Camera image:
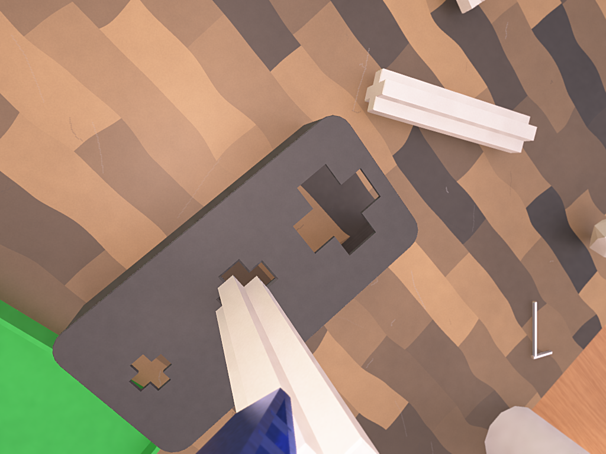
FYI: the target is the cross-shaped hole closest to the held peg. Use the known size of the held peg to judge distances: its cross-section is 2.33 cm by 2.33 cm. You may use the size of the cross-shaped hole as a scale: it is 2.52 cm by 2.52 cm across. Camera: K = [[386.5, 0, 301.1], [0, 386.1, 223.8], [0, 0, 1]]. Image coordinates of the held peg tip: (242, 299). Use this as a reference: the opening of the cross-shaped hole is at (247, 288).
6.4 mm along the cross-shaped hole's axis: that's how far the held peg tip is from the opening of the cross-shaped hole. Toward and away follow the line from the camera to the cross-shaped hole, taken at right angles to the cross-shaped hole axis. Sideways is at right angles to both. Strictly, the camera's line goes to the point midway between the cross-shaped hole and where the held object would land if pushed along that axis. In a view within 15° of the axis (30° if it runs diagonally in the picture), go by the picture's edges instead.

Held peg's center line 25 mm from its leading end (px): (251, 321)
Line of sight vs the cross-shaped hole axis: 20°
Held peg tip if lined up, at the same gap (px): (249, 293)
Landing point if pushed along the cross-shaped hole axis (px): (240, 295)

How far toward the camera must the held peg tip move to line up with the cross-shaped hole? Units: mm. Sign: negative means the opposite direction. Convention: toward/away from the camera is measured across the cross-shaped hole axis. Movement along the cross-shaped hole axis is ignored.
1.4

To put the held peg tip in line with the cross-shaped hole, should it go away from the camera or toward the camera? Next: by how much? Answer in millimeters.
1.4 mm toward

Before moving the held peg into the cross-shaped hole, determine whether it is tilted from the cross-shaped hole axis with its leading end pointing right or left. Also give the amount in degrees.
1° left
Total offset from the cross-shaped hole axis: 4.3 mm
